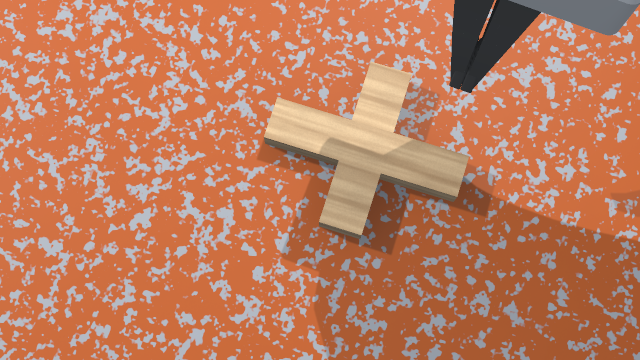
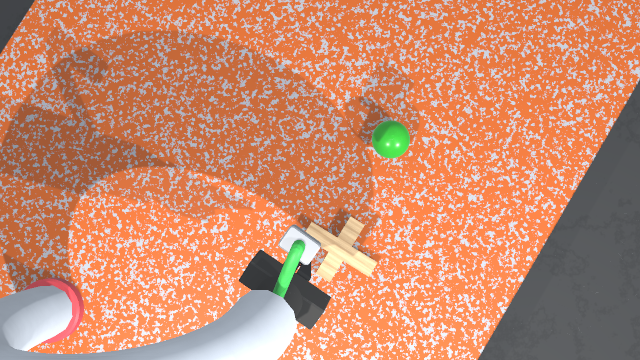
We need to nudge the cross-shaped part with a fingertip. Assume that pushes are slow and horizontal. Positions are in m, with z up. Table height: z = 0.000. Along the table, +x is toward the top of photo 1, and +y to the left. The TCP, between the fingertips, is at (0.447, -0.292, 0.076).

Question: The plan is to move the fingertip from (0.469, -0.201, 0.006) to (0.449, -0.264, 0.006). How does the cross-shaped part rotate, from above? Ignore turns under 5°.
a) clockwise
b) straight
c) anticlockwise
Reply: a
